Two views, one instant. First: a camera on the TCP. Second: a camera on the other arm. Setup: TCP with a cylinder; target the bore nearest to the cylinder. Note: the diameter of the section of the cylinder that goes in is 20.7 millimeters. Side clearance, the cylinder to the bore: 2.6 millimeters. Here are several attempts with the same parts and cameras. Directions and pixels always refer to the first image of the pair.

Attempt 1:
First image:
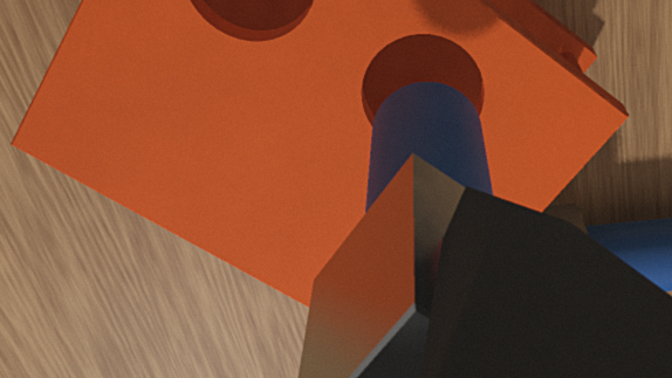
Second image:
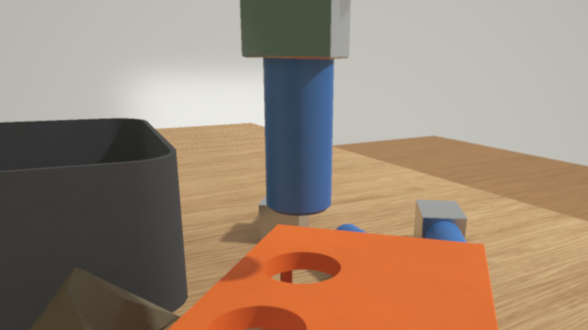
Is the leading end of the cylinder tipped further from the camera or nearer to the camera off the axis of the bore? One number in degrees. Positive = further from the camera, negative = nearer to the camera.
0

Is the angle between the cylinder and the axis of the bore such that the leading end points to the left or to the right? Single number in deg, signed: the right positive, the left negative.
0
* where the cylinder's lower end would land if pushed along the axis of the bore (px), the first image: (424, 90)

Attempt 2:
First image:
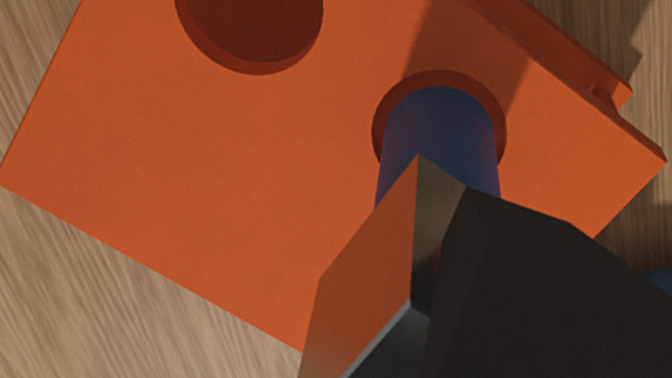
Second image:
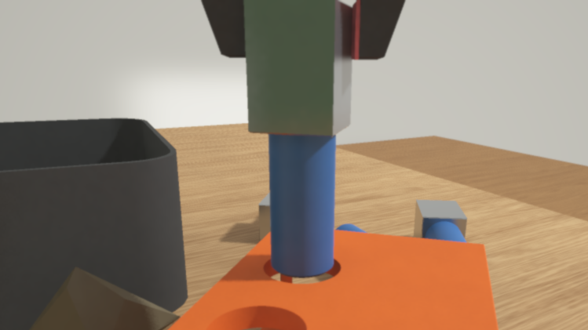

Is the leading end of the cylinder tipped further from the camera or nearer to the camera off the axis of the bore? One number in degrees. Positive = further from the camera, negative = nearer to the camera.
0

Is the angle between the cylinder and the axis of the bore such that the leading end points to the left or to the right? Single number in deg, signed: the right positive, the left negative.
0
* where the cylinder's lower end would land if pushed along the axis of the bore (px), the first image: (439, 136)

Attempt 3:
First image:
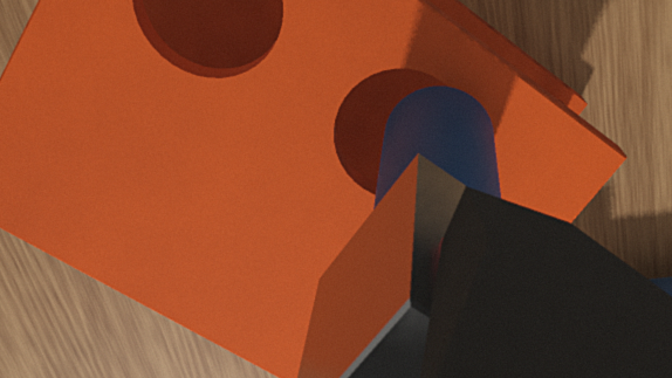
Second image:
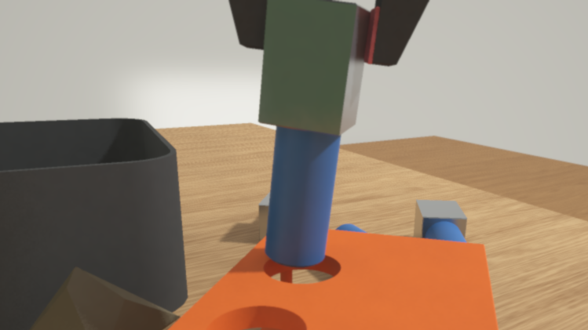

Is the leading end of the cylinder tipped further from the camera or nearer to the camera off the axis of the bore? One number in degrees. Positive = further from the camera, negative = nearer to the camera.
-5

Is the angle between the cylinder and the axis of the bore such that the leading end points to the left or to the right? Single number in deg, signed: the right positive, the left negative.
4
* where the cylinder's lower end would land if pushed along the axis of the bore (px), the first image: (438, 134)

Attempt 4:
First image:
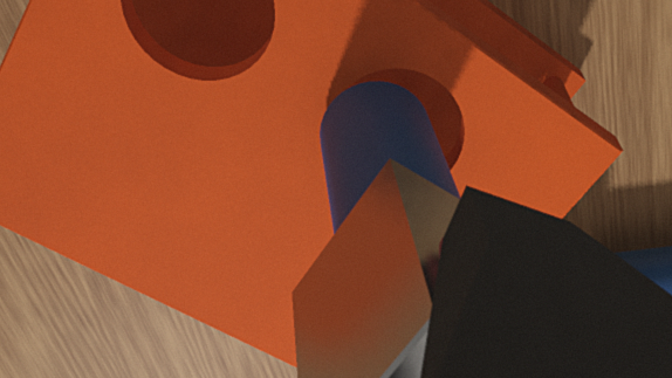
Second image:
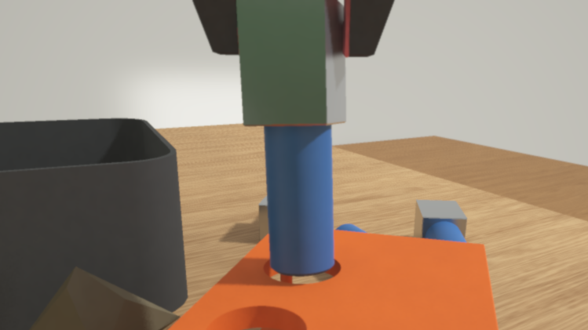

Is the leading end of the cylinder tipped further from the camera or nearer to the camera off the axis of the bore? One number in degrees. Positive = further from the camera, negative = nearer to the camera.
0

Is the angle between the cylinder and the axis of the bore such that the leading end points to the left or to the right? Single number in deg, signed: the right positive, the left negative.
-6
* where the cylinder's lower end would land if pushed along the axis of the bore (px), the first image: (374, 127)

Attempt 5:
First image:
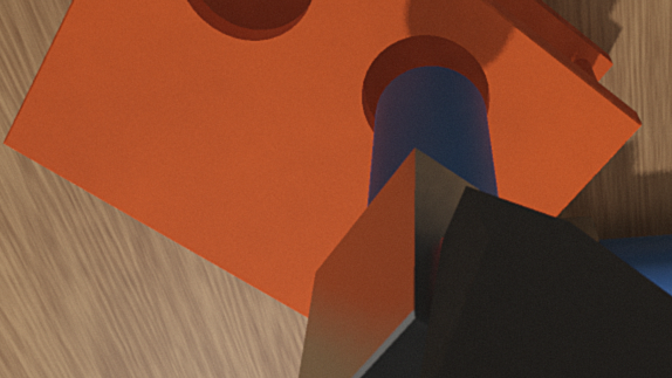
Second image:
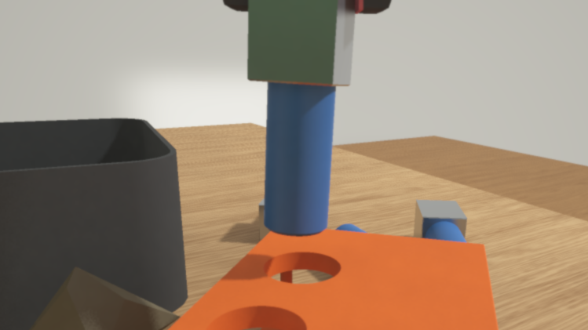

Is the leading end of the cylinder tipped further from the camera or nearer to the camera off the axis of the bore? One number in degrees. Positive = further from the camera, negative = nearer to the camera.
-3

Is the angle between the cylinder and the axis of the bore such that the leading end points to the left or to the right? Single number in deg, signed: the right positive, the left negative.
-2
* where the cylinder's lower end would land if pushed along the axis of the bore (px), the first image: (432, 90)

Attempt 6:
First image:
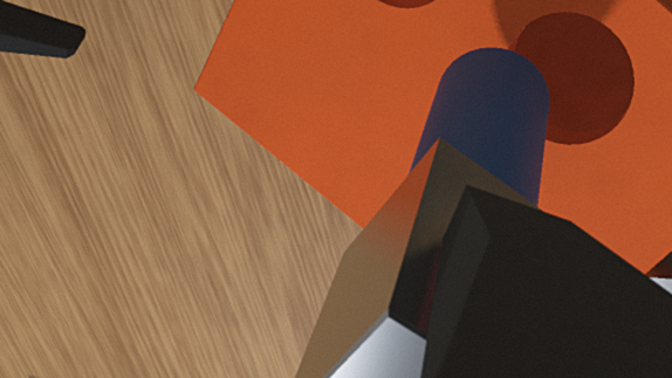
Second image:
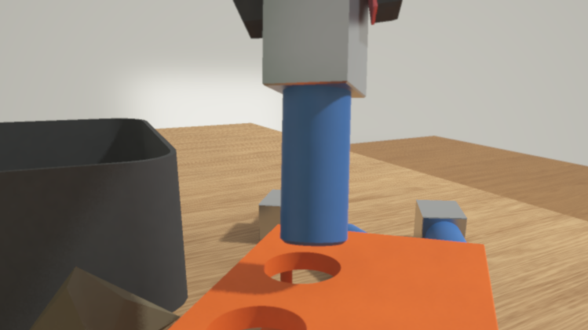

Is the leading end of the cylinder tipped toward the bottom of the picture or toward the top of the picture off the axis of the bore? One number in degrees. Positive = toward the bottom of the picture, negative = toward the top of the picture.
-5

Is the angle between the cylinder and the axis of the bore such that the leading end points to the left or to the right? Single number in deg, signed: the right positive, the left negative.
-13
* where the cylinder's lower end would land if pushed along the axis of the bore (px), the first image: (514, 76)
